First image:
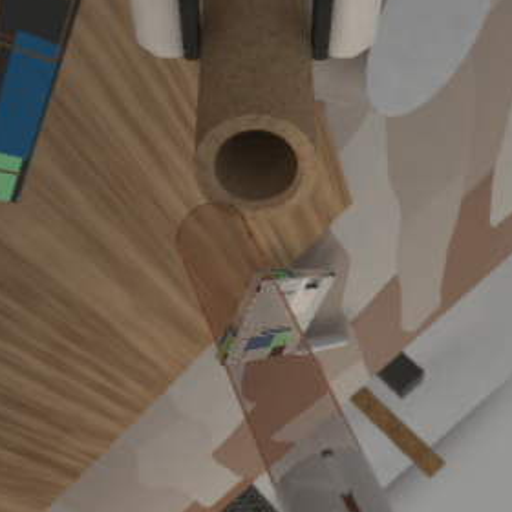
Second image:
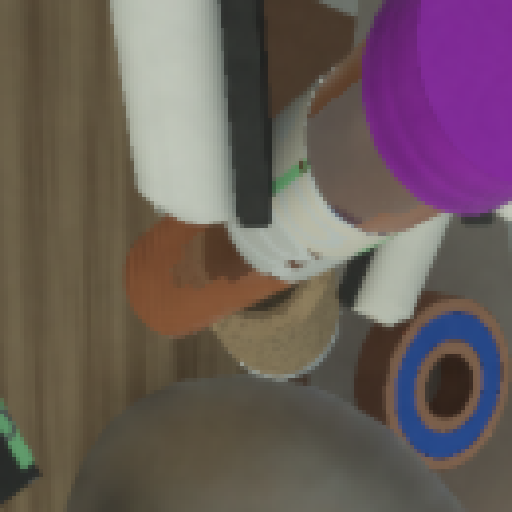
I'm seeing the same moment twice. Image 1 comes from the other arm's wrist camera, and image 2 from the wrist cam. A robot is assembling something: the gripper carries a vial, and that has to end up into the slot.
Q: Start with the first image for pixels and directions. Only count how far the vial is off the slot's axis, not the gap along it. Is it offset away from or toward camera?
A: Away
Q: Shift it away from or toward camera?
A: Toward
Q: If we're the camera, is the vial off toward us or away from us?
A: away from us
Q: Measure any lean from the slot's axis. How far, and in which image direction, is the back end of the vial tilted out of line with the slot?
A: 18° to the right
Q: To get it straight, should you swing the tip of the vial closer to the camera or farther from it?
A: closer
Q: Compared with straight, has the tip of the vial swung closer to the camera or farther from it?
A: farther
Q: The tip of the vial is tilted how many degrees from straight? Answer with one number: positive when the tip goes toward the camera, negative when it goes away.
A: -8°
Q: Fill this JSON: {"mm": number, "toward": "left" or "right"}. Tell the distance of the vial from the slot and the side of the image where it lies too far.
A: {"mm": 6.5, "toward": "left"}
